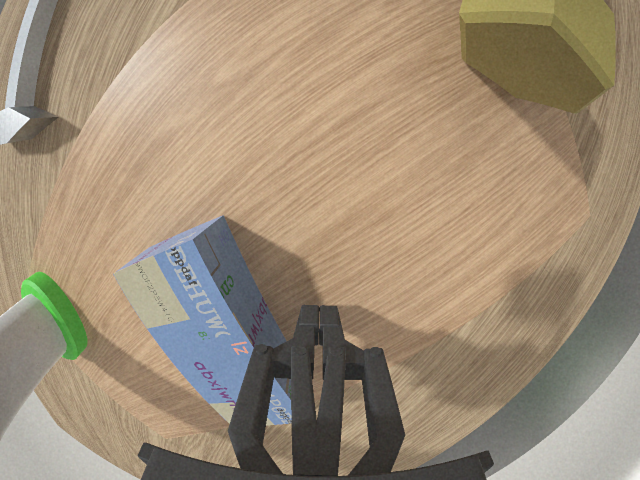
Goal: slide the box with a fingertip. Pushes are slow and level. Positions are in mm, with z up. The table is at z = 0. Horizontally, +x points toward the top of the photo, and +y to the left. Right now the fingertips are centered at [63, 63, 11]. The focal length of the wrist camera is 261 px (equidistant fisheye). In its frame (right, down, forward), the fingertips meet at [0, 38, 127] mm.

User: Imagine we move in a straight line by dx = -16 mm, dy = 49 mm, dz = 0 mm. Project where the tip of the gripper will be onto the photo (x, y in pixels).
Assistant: [231, 335]

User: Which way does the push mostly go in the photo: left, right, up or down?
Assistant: left

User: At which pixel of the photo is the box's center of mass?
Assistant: [223, 342]

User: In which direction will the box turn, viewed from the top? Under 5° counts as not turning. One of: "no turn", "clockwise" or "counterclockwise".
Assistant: no turn

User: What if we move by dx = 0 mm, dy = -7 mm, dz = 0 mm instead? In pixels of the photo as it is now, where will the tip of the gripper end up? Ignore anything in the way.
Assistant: [333, 315]

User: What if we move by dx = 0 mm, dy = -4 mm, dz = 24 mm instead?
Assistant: [327, 348]

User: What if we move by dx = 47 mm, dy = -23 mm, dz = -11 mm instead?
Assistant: [368, 219]

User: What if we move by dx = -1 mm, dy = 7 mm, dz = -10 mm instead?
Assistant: [305, 306]
